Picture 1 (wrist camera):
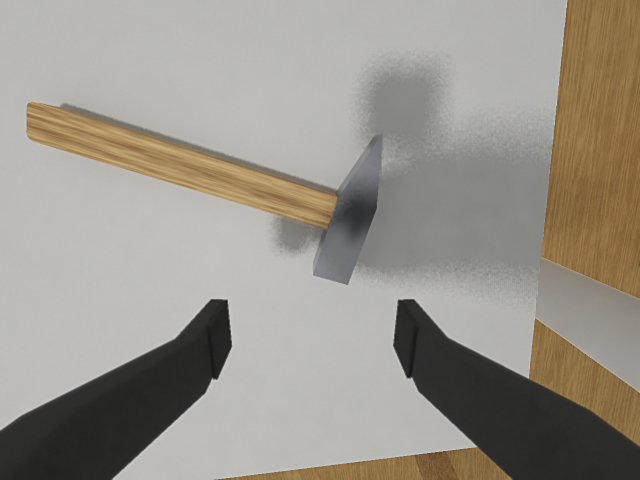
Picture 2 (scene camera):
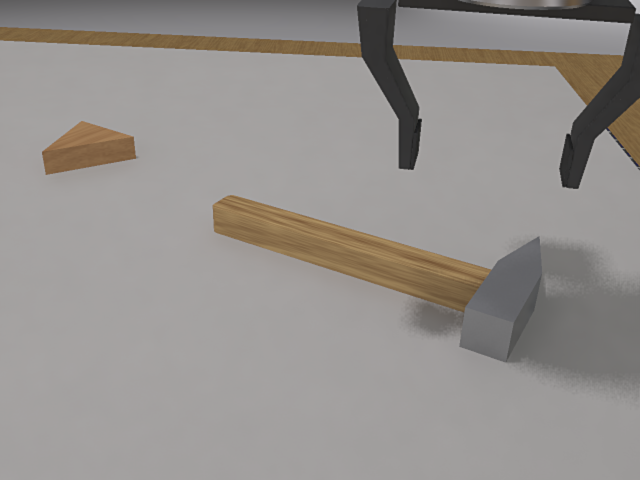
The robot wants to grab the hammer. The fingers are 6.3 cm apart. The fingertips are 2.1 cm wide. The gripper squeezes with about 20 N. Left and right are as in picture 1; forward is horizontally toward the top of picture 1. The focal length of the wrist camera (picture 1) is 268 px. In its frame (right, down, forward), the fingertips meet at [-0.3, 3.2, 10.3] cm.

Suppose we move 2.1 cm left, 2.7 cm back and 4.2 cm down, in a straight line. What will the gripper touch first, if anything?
Nothing

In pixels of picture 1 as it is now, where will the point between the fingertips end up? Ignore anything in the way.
[275, 321]
